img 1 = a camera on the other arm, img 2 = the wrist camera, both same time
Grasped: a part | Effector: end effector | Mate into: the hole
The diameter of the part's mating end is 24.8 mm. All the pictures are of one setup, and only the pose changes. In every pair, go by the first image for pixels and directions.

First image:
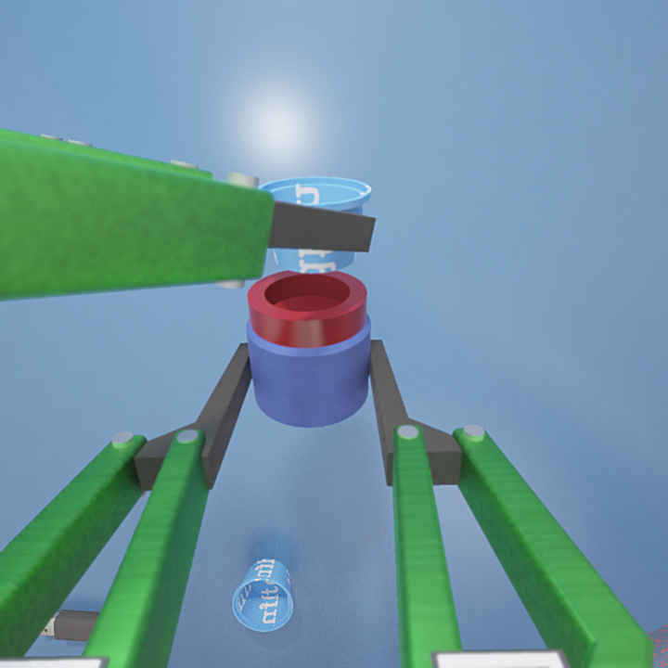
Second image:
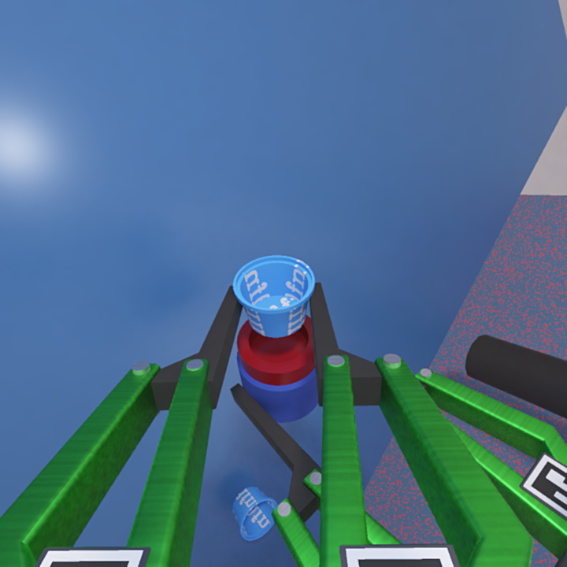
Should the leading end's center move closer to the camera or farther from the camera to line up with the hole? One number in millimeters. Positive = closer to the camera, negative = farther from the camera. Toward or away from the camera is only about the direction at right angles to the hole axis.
3.1

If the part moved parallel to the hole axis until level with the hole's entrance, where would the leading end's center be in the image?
(316, 286)

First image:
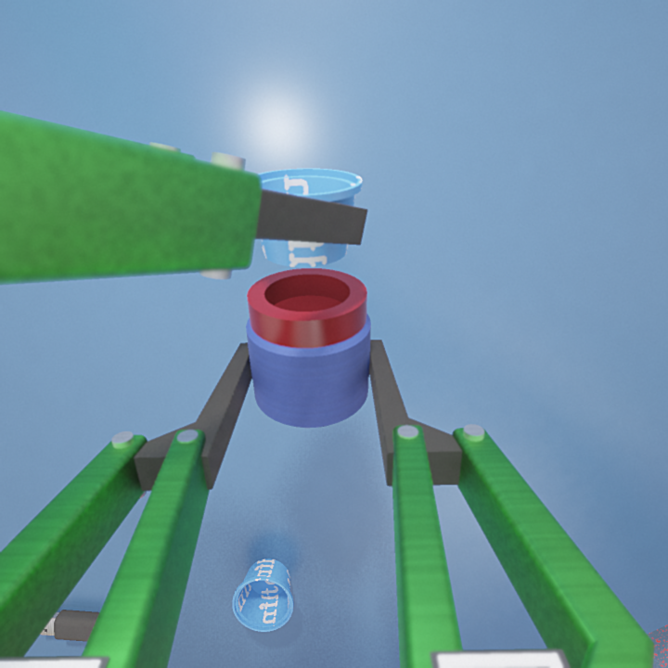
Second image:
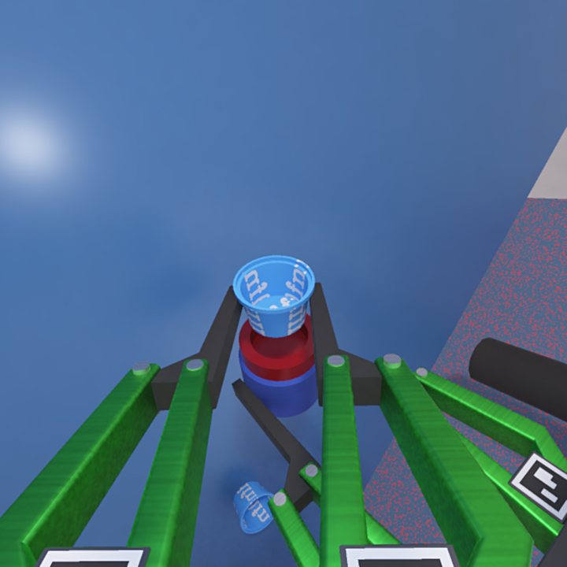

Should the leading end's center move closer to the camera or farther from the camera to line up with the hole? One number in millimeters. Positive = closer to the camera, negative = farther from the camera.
0.0

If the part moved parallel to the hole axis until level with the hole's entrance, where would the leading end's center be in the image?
(307, 291)
